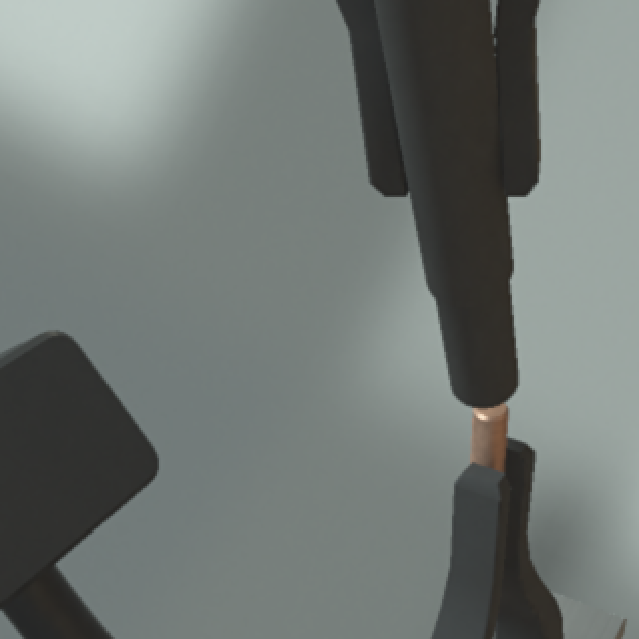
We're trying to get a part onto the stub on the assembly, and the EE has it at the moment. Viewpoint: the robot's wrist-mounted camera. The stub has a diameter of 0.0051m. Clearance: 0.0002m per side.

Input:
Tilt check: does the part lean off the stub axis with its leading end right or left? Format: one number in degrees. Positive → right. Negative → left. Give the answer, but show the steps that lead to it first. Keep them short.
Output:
Leading end at [485, 381]
50 mm back along its center line: [443, 73]
If it were straight, that would be at [508, 7]
The difference has a component of 57.7 px left
At about 9.85 px/mm, that's 57.7 / 9.85 = 5.9 mm
Its back end leans asin(5.9 / 50) = 7° that way, so its leading end points right
Final answer: 7

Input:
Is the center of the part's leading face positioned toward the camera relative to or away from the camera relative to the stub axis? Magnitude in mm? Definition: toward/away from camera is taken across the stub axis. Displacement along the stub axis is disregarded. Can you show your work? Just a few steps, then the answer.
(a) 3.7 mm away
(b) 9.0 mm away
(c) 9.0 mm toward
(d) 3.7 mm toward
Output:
Leading end at [485, 381], stub at [491, 407]
Gap along the axis ≈ 7.0 mm
Pushed straight on, it lands at [482, 423]
Its miss has a component of 16.5 px toward the camera
Scale that way ≈ 4.47 px/mm
Offset = 16.5 / 4.47 = 3.7 mm
Final answer: d

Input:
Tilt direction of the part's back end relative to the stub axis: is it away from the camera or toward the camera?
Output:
toward

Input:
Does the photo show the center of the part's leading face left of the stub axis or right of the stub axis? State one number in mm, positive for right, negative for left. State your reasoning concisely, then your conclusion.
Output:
Leading end at [485, 381], stub at [491, 407]
Gap along the axis ≈ 7.0 mm
Pushed straight on, it lands at [482, 423]
Its miss has a component of 7.8 px left
Scale that way ≈ 7.29 px/mm
Offset = 7.8 / 7.29 = 1.1 mm
Final answer: -1.1

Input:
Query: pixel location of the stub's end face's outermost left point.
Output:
[476, 406]

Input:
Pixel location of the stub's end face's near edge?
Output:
[491, 416]

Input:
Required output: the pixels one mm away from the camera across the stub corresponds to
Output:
4.4

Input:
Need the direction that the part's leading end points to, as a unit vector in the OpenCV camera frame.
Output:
[-0.01, 0.62, 0.78]
